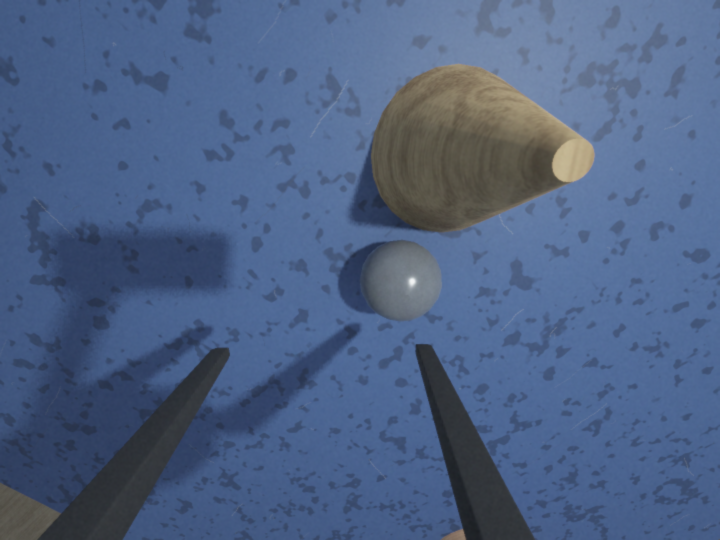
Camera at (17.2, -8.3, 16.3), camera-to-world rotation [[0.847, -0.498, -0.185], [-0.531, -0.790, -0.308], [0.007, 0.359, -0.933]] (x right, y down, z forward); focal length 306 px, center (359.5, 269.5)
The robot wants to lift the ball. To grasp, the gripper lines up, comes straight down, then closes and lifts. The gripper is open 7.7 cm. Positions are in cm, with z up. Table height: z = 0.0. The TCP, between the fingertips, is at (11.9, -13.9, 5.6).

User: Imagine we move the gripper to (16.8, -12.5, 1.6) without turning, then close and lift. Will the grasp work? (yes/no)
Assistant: no

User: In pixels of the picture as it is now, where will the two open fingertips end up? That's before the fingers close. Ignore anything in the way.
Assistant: (320, 236) and (476, 234)

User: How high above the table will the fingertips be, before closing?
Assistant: 1.6 cm
